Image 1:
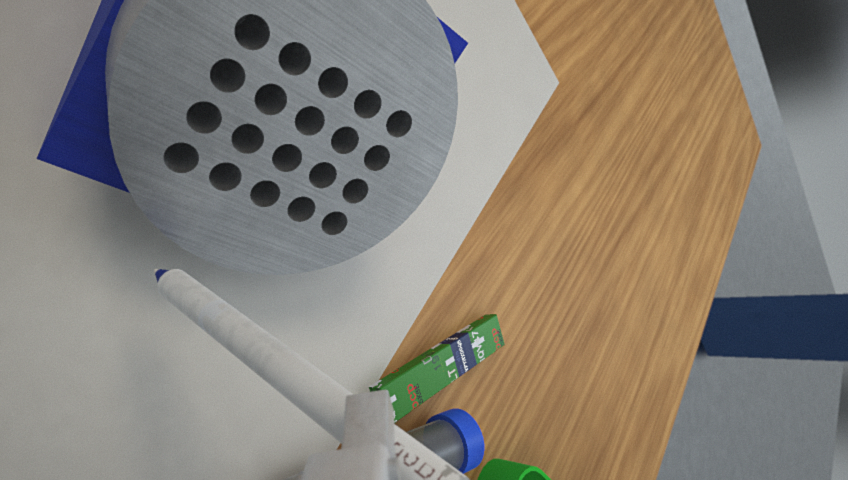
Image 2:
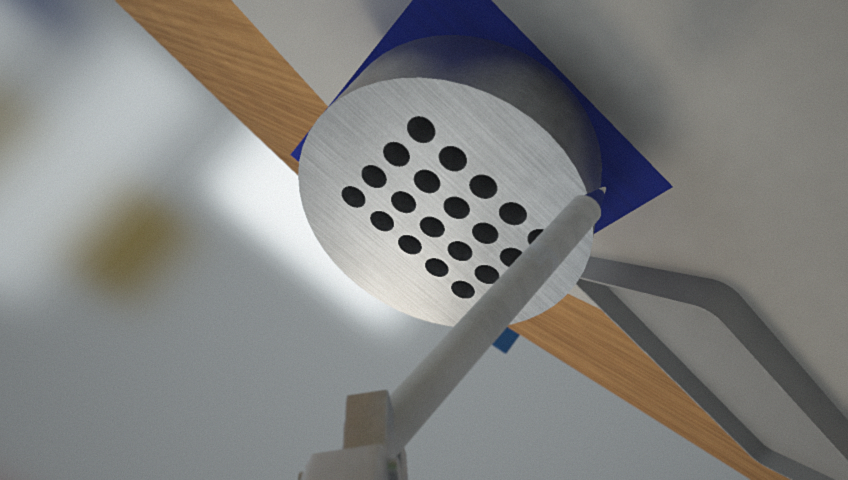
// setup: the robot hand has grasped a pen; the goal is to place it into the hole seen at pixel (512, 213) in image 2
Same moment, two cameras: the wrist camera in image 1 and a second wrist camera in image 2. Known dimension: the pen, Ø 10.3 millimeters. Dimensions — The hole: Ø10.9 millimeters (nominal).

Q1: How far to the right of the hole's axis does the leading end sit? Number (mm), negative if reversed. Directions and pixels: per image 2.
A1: 29

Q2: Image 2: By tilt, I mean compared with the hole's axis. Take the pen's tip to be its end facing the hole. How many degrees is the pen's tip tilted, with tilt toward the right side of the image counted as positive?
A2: 21.0°

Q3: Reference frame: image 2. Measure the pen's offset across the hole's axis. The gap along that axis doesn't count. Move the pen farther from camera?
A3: Yes

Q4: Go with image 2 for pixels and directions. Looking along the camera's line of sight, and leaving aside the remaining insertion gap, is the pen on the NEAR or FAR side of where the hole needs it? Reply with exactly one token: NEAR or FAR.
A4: NEAR

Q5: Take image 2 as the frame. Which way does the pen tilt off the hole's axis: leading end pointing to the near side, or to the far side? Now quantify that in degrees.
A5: Near side, 5.5°
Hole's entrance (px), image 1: (225, 176)
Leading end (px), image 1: (155, 270)
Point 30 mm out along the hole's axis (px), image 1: (243, 217)
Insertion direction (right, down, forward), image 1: [-0.44, -0.50, 0.74]
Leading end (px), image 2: (604, 188)
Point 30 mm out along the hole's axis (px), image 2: (496, 264)
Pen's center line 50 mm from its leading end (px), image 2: (523, 278)
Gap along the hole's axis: 9 mm
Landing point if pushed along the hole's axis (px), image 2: (606, 173)
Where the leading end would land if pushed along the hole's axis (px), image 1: (153, 256)
